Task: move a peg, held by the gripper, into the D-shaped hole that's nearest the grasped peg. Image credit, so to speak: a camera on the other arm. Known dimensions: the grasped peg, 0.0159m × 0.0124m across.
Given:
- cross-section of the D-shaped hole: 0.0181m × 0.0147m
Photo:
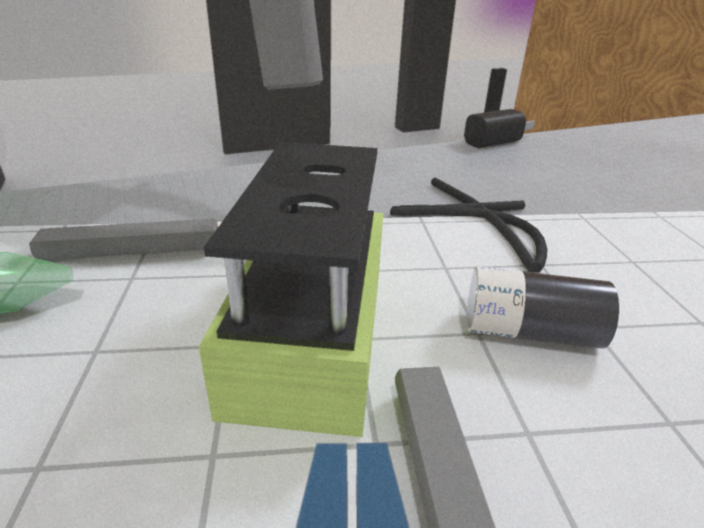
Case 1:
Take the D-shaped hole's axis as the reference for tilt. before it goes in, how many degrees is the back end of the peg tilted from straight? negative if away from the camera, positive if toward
-8°
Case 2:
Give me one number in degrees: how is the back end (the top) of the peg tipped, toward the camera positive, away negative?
-8°
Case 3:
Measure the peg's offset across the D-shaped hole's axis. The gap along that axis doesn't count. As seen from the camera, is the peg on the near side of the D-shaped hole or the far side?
far
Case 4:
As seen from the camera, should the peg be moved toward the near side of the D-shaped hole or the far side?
near
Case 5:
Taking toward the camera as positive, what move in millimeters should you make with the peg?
3.7 mm
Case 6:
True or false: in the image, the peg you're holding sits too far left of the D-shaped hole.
True
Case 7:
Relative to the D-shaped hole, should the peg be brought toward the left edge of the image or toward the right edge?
It should be brought toward the right edge.
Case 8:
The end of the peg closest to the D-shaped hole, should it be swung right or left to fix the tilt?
It should be swung left.
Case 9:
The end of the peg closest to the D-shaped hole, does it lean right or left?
It leans right.
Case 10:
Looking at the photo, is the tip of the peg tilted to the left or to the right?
To the right.
